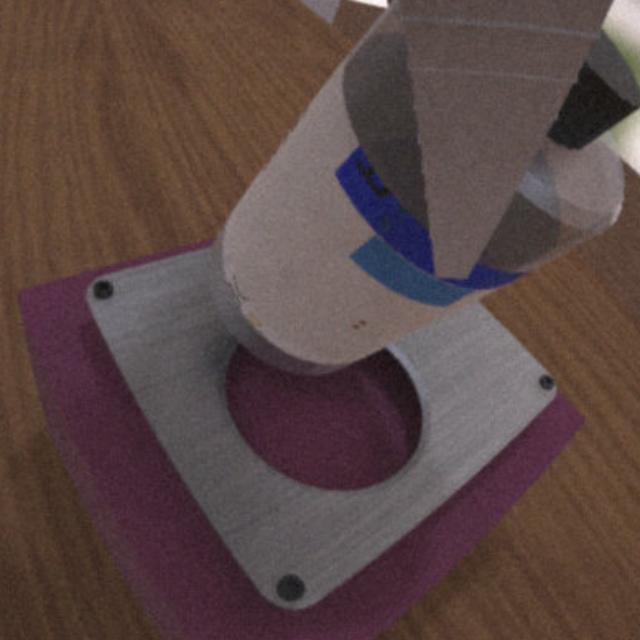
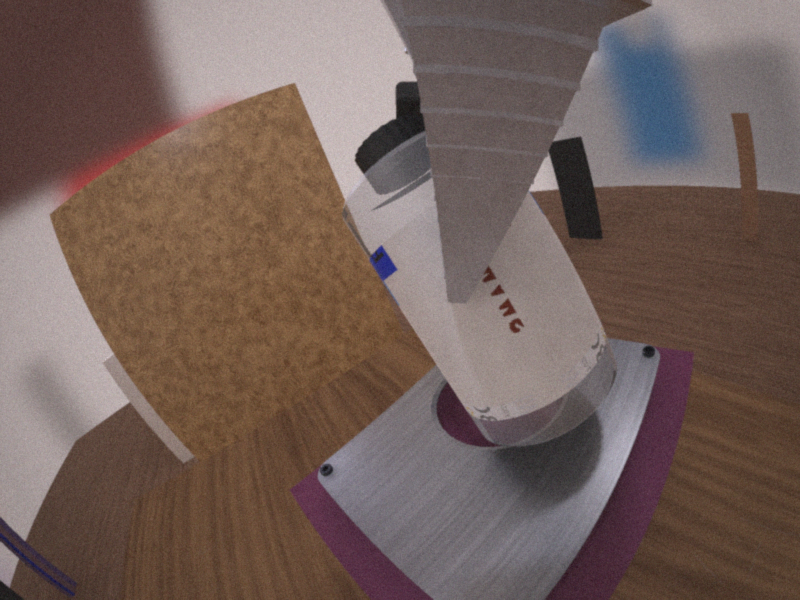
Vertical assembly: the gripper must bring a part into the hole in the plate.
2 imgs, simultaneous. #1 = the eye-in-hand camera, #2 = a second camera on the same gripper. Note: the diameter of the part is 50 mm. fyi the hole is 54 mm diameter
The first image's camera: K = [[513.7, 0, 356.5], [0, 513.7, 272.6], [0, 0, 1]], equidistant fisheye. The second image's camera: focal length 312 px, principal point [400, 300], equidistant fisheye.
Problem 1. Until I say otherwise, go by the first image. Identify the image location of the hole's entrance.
[329, 392]
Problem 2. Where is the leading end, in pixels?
[297, 284]
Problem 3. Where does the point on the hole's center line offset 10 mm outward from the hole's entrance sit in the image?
[342, 370]
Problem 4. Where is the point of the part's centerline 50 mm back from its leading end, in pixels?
[411, 186]
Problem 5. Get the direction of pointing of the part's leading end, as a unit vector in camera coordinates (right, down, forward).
[-0.53, 0.39, 0.75]
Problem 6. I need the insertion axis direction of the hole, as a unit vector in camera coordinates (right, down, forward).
[-0.34, 0.70, 0.63]
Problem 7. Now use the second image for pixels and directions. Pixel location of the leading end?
[547, 394]
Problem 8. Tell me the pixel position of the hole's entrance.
[498, 391]
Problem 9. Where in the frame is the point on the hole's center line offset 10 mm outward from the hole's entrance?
[493, 373]
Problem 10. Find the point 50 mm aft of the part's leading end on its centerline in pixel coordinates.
[472, 261]
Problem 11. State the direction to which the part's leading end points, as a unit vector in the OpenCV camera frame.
[0.54, 0.84, 0.04]
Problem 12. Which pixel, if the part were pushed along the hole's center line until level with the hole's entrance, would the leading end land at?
[550, 418]
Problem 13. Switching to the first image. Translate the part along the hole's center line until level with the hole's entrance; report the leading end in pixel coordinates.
[285, 315]
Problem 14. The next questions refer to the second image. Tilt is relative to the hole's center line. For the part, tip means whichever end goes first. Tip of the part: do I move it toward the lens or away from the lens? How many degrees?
Away from the lens, 15°
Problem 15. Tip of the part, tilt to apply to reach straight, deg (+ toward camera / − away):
-15°
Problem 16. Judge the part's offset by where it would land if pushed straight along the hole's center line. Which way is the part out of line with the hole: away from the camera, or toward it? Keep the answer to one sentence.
It is out of line toward the camera.
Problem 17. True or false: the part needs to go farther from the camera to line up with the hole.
True
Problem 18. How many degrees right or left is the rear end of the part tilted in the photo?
16° left.
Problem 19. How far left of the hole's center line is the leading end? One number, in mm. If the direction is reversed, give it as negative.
-17.7
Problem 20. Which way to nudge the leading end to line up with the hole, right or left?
left
